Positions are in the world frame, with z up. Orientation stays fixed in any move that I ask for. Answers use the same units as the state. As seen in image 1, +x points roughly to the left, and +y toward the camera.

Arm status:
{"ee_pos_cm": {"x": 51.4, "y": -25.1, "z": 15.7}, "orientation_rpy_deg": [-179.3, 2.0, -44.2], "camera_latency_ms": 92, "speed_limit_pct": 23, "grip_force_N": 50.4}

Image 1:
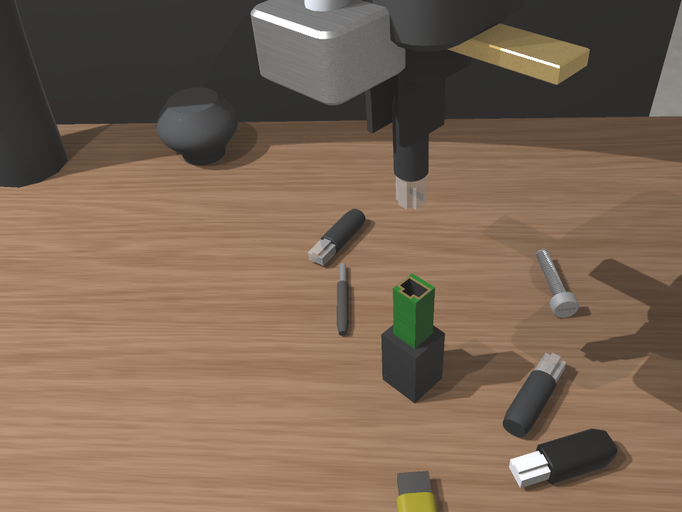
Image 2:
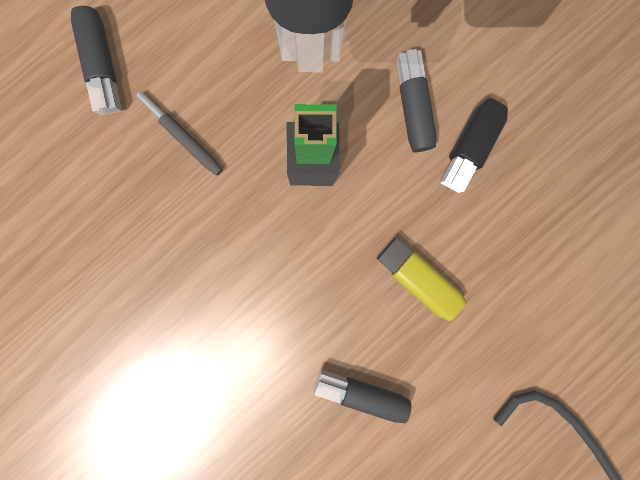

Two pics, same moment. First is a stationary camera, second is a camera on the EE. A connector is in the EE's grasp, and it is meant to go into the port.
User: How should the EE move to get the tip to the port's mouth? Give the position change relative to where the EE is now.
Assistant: {"x": -0.2, "y": 0.2, "z": -5.0}

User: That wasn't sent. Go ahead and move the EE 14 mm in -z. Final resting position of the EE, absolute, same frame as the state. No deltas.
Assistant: {"x": 51.4, "y": -25.1, "z": 14.3}
